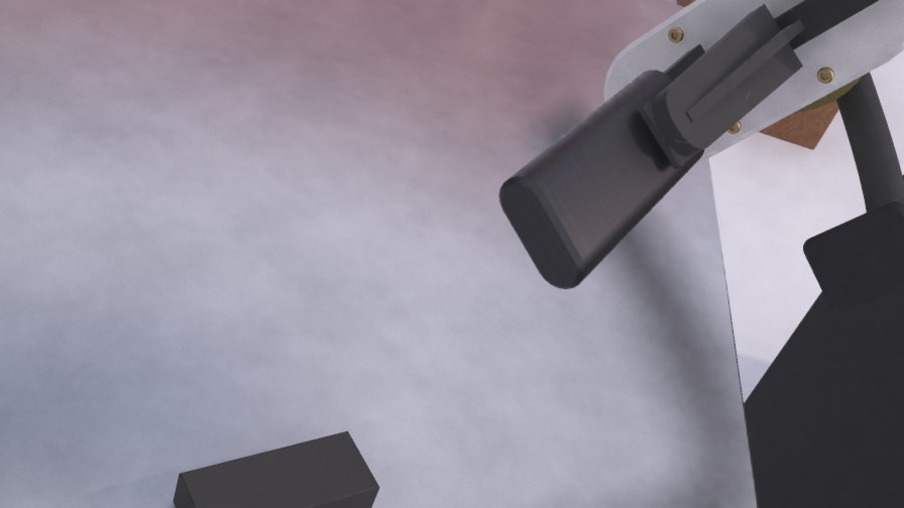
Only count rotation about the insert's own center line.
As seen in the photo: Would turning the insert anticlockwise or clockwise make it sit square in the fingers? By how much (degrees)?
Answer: anticlockwise, 5°

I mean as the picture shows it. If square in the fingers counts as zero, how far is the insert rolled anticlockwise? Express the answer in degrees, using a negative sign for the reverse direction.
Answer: -5

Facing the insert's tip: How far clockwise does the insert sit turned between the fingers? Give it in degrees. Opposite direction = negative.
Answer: 5

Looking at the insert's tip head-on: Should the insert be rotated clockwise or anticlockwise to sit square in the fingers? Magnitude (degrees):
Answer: anticlockwise, 5°
